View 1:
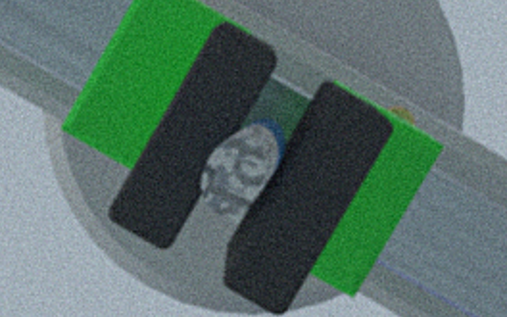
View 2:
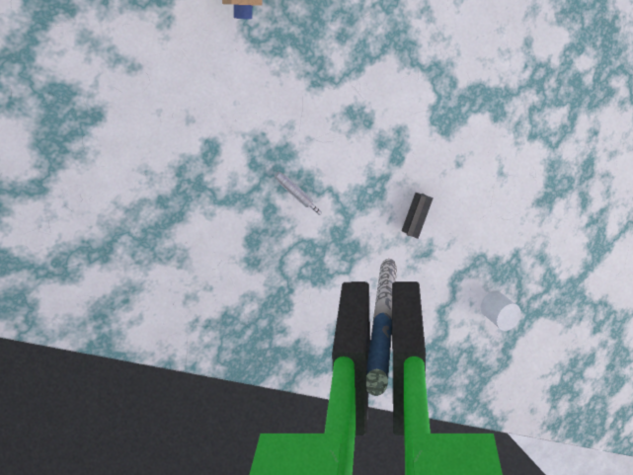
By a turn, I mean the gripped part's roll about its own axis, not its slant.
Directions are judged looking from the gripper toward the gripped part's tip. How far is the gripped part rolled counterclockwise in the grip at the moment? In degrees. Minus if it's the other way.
-7

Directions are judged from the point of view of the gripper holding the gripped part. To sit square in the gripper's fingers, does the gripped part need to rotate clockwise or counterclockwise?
Counterclockwise
